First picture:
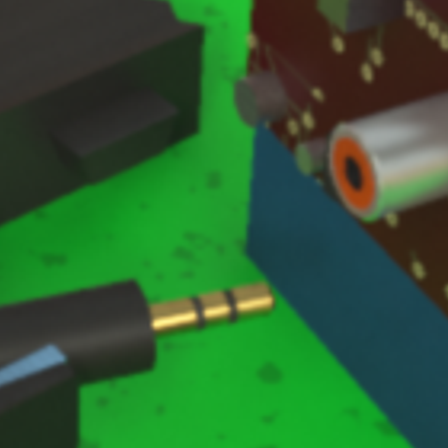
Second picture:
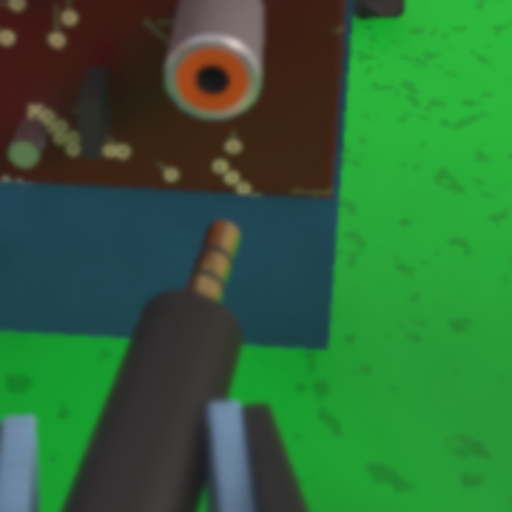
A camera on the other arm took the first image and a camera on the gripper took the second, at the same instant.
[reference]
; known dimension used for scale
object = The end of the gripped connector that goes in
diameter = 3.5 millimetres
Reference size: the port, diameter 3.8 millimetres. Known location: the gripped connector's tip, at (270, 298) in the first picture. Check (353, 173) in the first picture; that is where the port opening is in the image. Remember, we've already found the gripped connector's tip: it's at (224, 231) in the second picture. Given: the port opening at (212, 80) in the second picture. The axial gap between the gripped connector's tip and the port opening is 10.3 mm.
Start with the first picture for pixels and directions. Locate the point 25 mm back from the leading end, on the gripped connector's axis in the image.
(35, 347)

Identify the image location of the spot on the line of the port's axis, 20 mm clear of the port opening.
(182, 228)

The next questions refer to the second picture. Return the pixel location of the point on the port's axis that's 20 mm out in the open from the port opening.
(197, 198)

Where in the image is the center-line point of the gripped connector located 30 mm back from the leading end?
(138, 488)

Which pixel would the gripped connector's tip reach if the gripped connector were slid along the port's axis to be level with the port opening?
(229, 169)

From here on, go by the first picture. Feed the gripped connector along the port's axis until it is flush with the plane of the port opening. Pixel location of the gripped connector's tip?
(354, 269)

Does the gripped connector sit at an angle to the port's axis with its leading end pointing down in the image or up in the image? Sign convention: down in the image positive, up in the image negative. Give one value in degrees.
6.6

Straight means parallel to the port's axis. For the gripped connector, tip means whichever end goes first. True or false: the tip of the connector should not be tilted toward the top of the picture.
False

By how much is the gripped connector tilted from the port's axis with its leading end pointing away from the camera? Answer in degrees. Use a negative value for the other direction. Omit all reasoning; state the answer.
-6.3

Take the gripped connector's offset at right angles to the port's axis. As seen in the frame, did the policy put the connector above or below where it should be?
Below

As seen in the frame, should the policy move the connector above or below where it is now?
Above

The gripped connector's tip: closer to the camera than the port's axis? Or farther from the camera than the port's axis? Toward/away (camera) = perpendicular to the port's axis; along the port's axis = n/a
farther

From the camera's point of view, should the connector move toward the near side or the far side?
Toward the near side.
